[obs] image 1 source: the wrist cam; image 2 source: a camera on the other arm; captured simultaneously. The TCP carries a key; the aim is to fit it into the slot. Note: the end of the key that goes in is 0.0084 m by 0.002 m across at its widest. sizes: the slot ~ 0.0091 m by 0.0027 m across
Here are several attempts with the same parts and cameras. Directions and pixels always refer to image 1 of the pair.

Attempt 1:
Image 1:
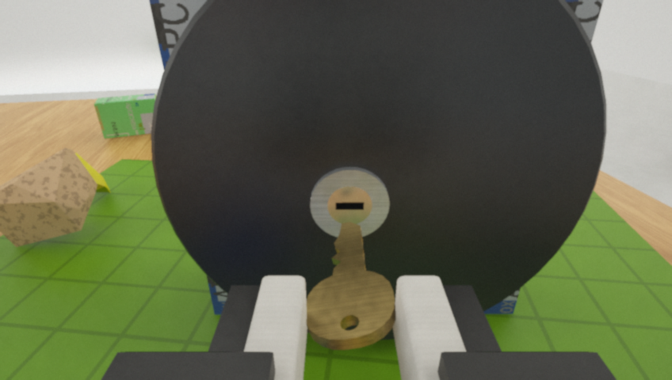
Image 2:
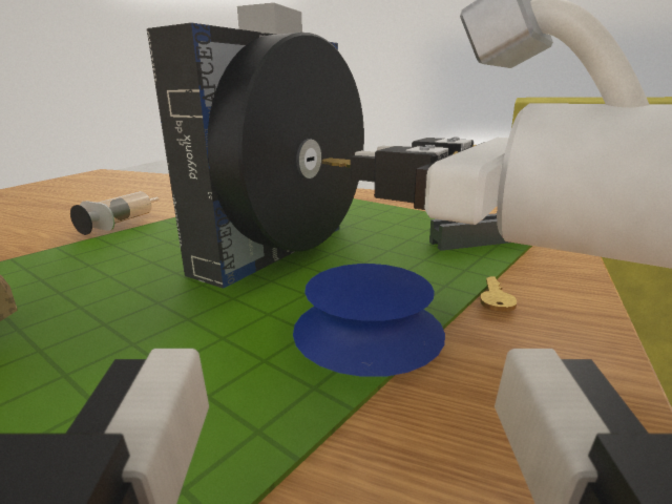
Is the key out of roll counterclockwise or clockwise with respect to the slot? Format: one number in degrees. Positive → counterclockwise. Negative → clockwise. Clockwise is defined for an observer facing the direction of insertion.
12

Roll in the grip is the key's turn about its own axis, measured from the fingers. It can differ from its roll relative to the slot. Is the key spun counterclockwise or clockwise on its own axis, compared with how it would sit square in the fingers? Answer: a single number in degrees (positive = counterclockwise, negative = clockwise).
12

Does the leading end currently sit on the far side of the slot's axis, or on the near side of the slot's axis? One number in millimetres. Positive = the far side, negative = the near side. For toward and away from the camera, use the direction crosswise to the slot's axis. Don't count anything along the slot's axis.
0.5

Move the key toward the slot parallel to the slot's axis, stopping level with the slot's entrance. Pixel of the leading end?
(345, 207)

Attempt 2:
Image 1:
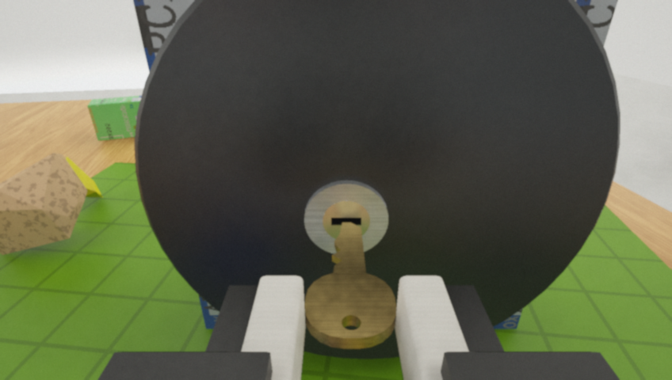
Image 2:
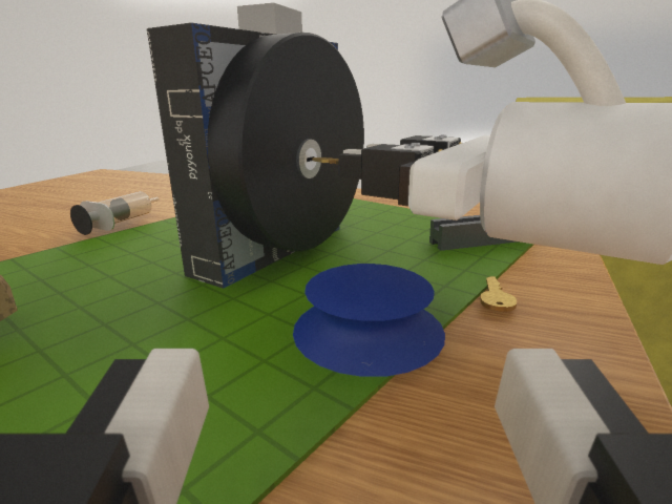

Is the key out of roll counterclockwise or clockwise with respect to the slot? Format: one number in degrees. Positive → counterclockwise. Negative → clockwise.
0

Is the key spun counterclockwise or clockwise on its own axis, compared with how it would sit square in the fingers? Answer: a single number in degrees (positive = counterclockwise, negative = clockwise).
0

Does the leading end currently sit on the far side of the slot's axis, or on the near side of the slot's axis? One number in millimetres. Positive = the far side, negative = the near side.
0.0

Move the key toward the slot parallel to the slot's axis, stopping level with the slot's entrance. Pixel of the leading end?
(346, 221)

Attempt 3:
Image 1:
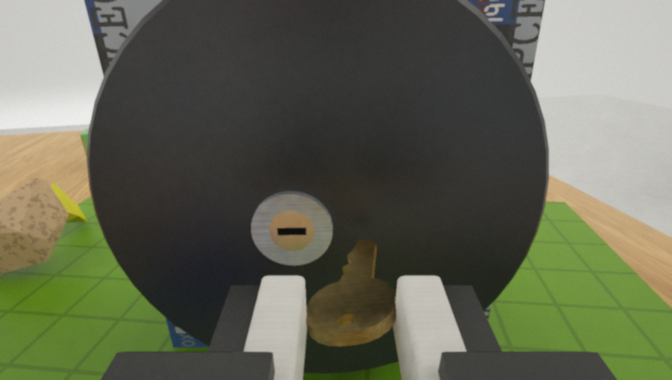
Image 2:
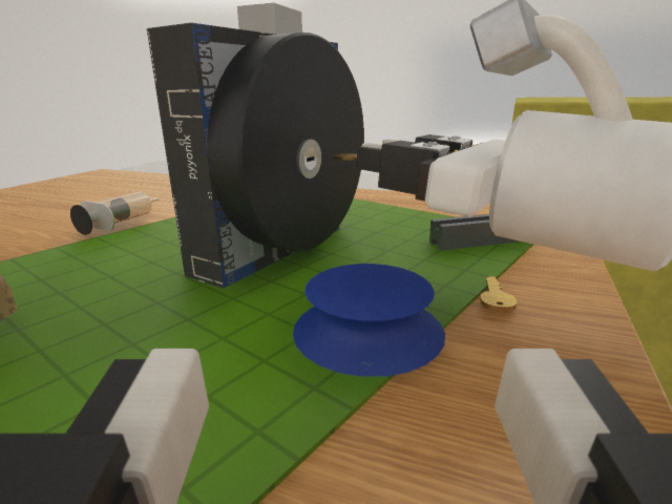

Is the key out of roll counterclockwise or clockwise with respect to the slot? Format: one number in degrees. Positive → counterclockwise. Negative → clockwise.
12

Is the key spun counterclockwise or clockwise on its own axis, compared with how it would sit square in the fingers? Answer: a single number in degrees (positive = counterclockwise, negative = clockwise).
13

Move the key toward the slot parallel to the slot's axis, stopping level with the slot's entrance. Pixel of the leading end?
(361, 233)

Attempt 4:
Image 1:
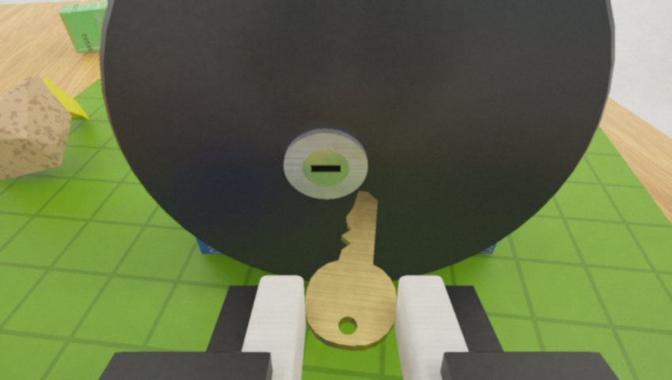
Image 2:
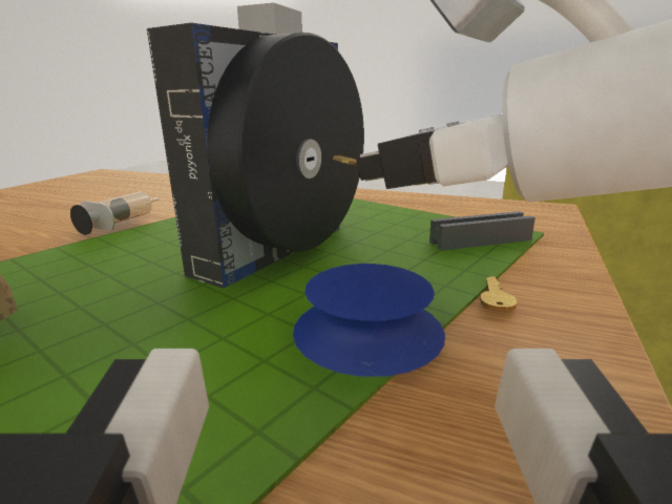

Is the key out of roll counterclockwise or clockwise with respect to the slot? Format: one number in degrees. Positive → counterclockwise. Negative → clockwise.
0

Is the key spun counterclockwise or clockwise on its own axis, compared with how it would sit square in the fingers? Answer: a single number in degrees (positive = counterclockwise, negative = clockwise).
0

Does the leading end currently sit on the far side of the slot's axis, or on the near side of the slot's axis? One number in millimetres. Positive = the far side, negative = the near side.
0.0

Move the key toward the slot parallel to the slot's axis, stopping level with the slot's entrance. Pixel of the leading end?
(361, 167)
